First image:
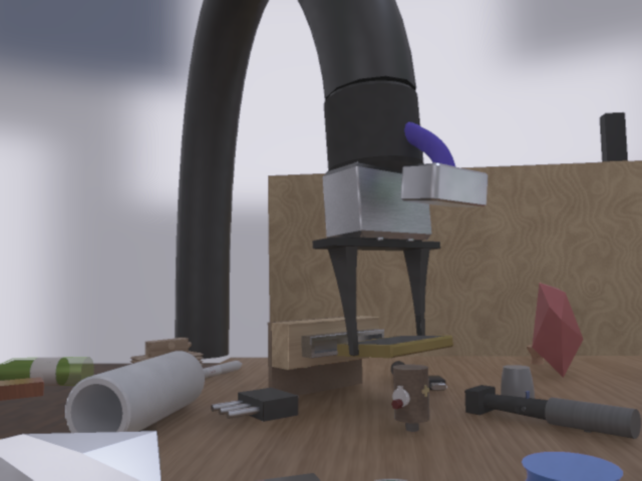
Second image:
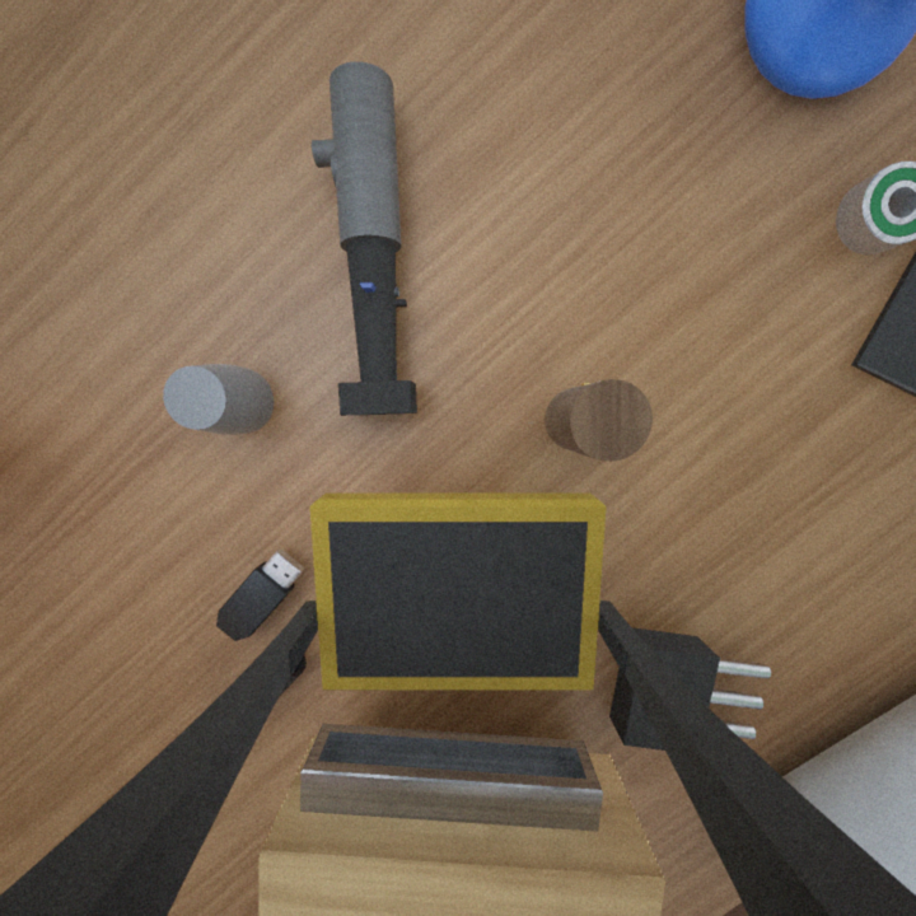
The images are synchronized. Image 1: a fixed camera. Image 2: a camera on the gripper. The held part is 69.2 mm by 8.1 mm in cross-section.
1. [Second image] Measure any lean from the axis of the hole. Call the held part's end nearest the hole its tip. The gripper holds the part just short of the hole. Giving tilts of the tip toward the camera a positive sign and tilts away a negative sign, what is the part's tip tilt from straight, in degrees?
-4°
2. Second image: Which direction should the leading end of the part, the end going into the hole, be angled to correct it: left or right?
left
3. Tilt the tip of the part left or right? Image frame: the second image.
Left
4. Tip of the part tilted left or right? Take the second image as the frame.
Right
